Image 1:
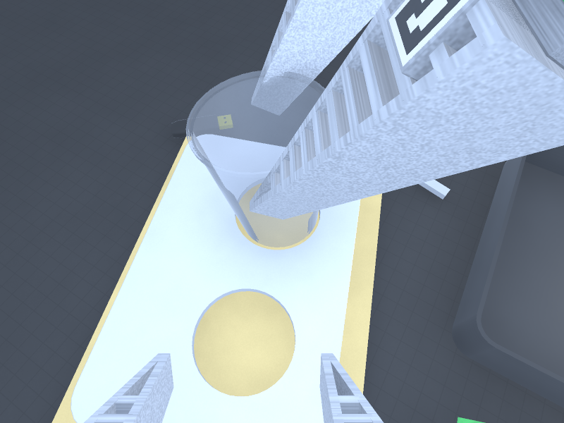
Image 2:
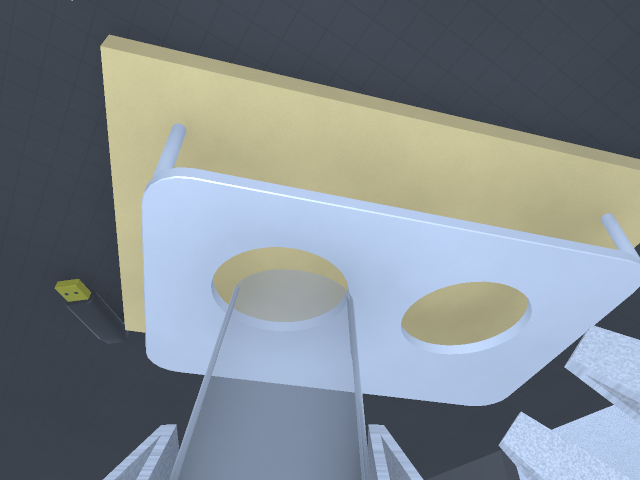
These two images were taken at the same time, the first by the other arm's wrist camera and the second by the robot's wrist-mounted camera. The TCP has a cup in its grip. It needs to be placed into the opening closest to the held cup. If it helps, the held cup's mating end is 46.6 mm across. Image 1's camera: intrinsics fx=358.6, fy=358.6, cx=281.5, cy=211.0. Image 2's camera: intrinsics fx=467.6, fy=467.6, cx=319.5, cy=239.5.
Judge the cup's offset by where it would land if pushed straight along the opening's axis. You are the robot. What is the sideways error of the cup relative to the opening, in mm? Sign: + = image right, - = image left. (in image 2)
+5.2 mm

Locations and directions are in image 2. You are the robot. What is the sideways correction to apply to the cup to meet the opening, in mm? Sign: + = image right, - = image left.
-5.2 mm

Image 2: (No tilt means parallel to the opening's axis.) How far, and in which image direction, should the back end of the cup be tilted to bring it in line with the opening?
3° to the right

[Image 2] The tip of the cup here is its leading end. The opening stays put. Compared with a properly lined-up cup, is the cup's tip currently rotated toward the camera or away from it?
The tip is rotated 7° toward the camera.

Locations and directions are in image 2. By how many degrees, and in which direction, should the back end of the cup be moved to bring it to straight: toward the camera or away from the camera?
7°, toward the camera

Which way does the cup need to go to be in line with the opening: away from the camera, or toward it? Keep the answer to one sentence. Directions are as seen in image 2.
It needs to go away from the camera.

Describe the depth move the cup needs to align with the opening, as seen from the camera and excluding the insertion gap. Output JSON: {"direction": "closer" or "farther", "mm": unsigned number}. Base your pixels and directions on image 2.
{"direction": "farther", "mm": 1.7}
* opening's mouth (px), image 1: (277, 210)
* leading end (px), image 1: (279, 213)
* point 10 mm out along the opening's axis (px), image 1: (277, 202)
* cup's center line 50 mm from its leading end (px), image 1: (268, 158)
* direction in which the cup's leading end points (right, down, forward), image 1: [0.11, 0.55, 0.82]
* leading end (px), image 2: (293, 302)
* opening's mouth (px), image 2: (280, 293)
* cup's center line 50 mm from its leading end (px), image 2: (277, 439)
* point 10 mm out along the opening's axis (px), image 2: (278, 314)
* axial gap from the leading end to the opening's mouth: 5.4 mm
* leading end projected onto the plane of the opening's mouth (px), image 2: (293, 291)
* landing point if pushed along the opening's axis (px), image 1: (279, 218)
